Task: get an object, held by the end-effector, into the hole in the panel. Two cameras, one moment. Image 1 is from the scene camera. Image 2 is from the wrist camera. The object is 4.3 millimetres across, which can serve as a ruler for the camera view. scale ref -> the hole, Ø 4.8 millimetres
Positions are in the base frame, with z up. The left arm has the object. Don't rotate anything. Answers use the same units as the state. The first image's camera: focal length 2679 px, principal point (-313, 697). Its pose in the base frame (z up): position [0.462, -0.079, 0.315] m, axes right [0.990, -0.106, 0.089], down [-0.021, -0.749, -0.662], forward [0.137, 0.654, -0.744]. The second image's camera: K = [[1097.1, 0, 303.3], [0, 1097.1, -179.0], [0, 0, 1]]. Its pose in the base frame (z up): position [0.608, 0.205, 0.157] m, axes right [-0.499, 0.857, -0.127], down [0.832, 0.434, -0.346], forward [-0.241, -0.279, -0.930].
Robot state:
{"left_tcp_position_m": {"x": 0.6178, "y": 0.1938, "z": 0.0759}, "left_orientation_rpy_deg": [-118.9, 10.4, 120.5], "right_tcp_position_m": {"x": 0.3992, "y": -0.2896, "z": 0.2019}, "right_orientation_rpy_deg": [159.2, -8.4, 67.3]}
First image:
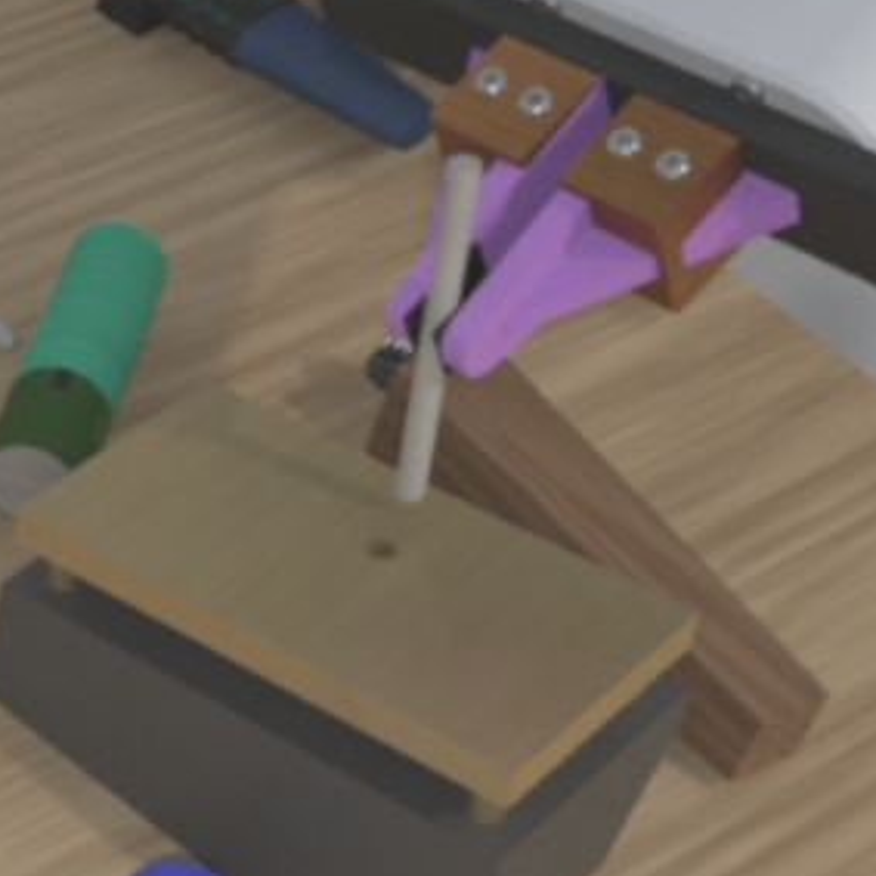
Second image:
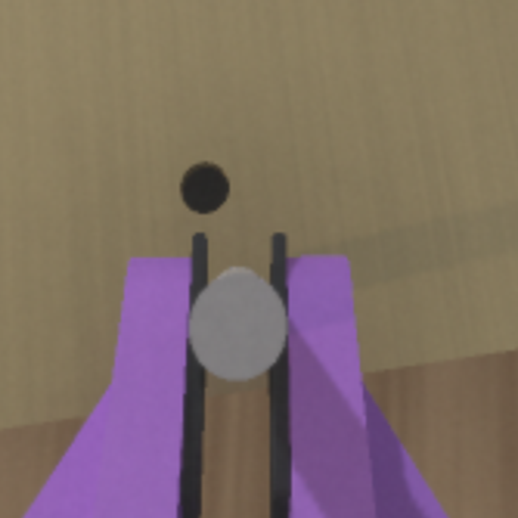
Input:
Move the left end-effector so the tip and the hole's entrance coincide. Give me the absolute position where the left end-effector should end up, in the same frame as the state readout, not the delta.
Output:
{"x": 0.6119, "y": 0.1858, "z": 0.0737}
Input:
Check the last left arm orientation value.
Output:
[-118.9, 10.4, 120.5]
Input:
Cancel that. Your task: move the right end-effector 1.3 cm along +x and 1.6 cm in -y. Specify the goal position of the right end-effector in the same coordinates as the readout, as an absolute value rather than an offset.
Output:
{"x": 0.4122, "y": -0.3056, "z": 0.2019}
